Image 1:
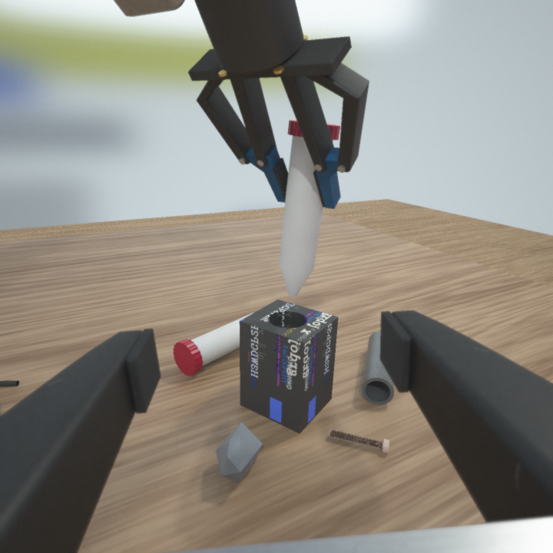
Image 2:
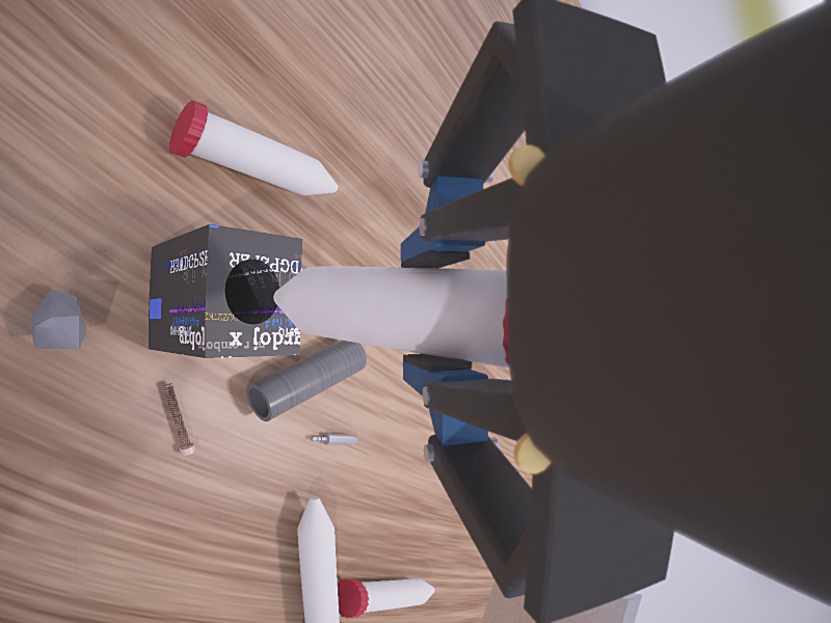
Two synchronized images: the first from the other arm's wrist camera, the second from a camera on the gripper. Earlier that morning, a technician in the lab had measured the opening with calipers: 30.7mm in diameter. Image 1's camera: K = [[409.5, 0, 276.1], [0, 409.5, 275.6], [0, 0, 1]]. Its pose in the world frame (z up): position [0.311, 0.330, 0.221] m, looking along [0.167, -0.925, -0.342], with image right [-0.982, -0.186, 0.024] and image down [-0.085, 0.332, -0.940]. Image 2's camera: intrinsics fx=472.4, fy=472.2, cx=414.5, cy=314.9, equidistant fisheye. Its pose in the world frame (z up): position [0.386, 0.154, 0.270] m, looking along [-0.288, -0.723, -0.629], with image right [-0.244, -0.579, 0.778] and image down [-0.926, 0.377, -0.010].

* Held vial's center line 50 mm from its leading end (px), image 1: (300, 232)
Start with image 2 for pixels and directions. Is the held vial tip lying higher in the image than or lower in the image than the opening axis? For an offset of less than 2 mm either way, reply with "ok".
Lower
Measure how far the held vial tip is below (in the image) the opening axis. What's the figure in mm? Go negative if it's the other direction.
3.4
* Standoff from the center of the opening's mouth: 22.0 mm
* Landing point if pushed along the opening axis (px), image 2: (253, 299)
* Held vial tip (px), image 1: (292, 294)
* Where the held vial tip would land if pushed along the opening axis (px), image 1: (291, 320)
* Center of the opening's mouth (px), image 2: (253, 291)
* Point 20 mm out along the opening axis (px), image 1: (288, 296)
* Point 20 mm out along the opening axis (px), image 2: (277, 289)
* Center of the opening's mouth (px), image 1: (287, 319)
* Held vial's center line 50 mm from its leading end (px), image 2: (360, 304)
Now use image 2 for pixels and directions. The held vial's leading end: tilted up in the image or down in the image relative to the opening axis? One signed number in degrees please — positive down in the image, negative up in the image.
-5
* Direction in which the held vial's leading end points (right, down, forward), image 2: [-0.78, -0.08, 0.62]
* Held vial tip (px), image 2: (280, 297)
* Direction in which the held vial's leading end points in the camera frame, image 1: [-0.10, 0.92, 0.38]
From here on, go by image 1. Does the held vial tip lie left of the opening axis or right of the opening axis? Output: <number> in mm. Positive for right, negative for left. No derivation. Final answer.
3.1
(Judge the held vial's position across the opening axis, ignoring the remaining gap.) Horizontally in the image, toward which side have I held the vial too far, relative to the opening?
The right.
